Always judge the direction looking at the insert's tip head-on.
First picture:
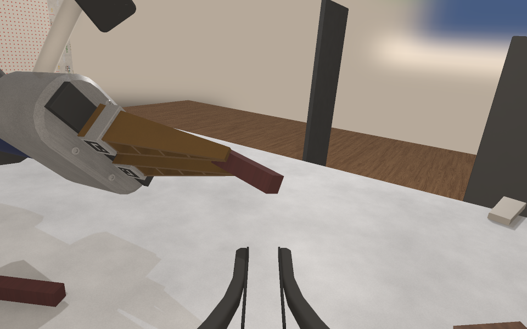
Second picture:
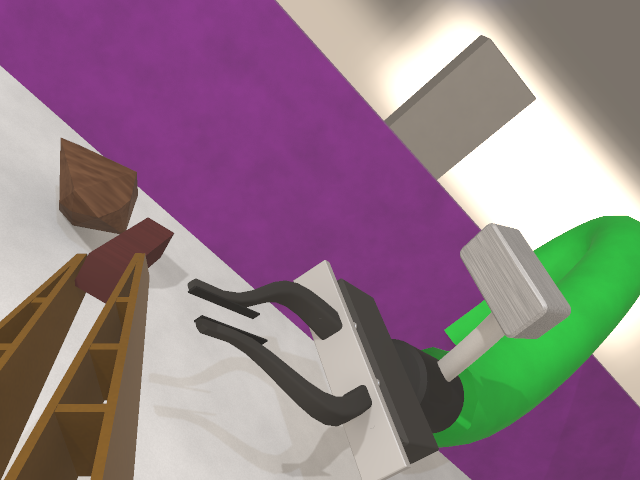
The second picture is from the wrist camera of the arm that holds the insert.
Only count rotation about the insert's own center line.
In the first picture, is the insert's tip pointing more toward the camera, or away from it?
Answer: Toward
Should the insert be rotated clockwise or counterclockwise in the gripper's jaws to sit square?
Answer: Clockwise
